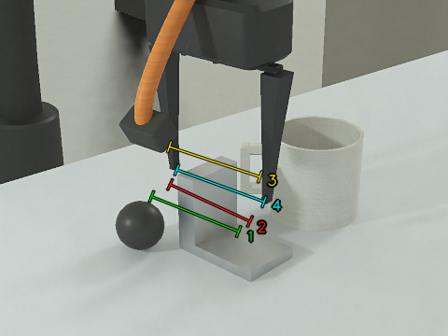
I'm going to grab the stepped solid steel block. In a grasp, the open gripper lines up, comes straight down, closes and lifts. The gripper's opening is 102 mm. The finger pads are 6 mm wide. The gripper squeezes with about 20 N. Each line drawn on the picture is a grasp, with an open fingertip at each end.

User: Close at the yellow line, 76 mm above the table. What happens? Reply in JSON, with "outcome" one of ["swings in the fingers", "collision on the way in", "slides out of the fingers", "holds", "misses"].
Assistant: {"outcome": "misses"}
